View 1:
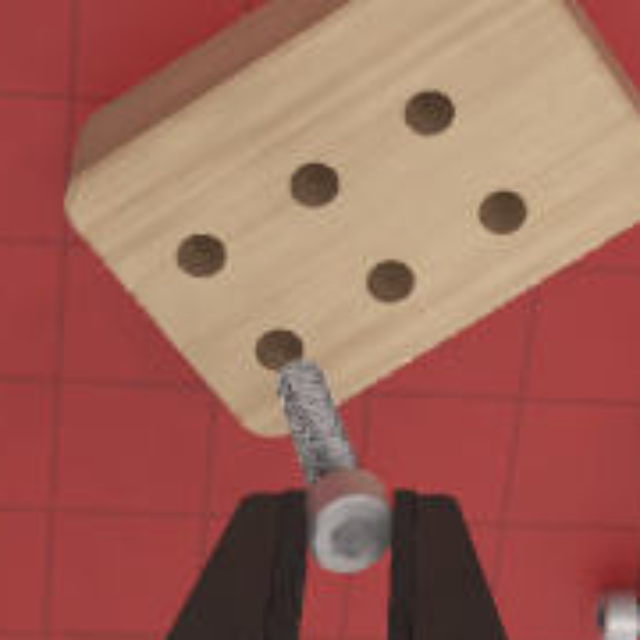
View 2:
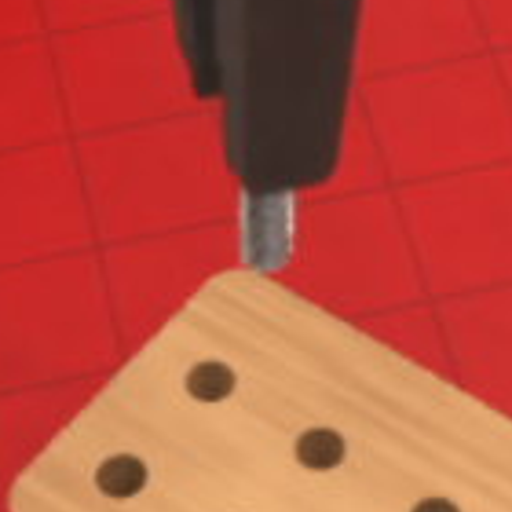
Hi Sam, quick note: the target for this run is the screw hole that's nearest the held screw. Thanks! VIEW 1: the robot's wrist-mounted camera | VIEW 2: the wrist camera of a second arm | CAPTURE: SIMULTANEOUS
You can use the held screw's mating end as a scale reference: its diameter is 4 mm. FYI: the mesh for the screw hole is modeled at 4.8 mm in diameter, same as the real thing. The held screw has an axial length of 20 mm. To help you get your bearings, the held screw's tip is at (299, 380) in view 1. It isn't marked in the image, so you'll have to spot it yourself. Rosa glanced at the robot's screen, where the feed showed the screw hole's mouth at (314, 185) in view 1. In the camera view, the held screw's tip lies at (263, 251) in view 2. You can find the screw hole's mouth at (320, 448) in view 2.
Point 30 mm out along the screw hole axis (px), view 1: (319, 376)
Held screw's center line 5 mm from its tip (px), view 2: (266, 214)
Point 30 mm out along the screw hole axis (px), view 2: (302, 222)
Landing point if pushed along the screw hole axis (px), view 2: (285, 444)
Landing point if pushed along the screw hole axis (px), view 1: (298, 212)

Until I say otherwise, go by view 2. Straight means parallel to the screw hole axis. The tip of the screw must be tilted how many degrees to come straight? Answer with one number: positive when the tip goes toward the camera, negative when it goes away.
+9°

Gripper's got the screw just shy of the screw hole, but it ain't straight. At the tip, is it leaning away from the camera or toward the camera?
Away

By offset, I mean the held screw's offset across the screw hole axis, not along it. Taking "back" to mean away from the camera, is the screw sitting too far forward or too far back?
too far back

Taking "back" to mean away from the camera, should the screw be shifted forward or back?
forward

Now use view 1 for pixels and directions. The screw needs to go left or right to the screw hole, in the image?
Right

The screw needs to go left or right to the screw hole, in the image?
Right
